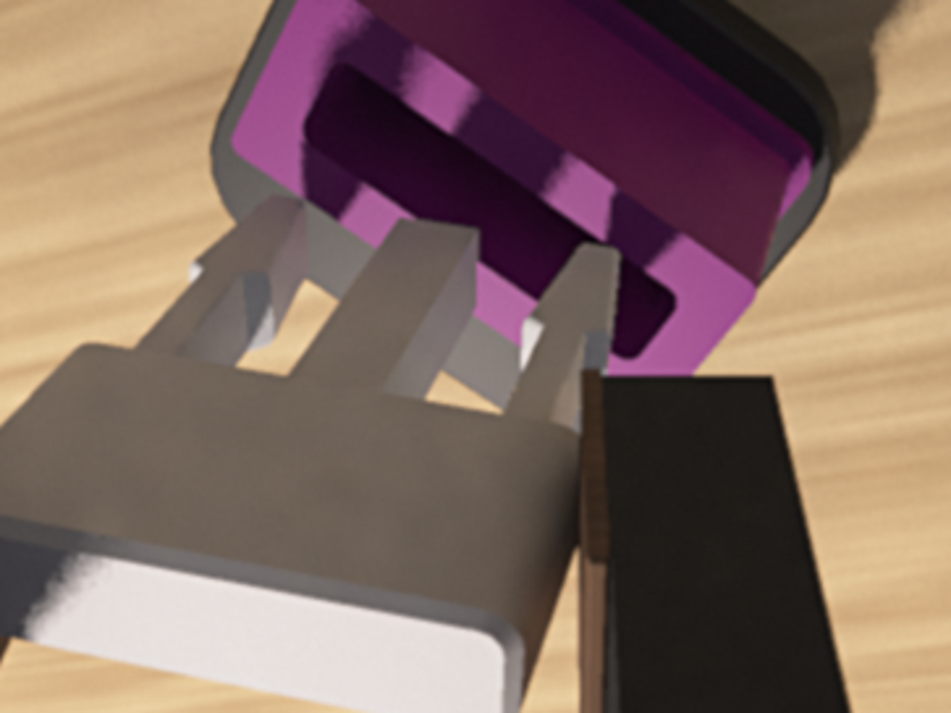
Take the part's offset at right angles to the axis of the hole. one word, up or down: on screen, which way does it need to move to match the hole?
up
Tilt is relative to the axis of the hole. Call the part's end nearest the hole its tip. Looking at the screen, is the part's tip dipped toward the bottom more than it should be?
No
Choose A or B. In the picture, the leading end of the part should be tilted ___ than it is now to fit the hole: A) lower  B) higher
A
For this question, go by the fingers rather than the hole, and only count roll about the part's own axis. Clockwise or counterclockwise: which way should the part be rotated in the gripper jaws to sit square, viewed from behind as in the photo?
Counterclockwise
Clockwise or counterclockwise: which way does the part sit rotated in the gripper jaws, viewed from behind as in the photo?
Clockwise
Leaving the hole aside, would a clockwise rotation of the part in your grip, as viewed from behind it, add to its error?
Yes
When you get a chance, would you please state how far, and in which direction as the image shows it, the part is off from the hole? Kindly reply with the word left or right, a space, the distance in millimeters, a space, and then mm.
left 3.7 mm
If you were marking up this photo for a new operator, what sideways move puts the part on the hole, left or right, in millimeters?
Right, 3.7 mm
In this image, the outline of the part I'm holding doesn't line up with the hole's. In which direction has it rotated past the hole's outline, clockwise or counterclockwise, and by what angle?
Counterclockwise, 28°.
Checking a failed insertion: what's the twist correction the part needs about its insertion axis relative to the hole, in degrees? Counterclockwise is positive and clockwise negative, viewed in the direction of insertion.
-28°
